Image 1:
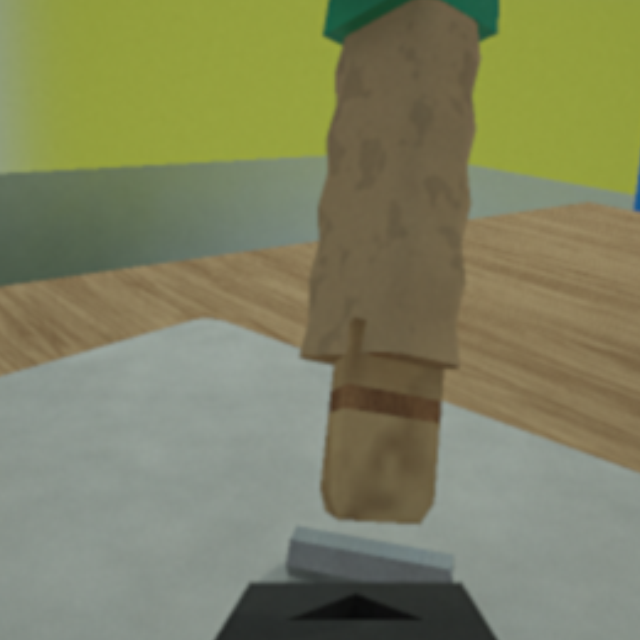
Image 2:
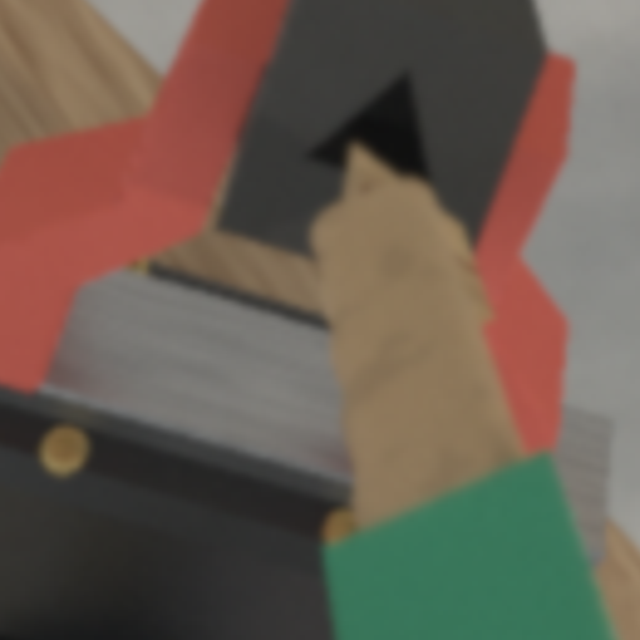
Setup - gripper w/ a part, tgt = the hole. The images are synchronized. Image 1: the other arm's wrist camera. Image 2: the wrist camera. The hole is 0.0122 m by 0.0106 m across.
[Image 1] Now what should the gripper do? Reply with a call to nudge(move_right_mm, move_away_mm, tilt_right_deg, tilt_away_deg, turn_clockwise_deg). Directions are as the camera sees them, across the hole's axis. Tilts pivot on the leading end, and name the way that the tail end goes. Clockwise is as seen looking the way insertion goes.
nudge(-0.5, 2.1, -6, -3, 39)
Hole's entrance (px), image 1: (355, 610)
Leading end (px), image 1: (360, 518)
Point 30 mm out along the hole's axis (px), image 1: (354, 282)
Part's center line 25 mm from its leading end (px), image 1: (386, 252)
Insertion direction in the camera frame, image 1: [0.00, 0.97, -0.24]
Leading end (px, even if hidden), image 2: (378, 207)
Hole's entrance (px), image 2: (382, 141)
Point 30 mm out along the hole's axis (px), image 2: (377, 322)
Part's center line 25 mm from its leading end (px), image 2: (419, 368)
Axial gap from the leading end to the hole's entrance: 8.1 mm
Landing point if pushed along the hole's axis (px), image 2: (379, 165)
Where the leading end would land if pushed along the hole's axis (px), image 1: (361, 616)
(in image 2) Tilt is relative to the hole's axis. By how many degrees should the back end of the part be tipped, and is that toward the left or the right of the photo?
7°, toward the left.
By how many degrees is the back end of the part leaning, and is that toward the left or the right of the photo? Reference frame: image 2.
7°, toward the right.
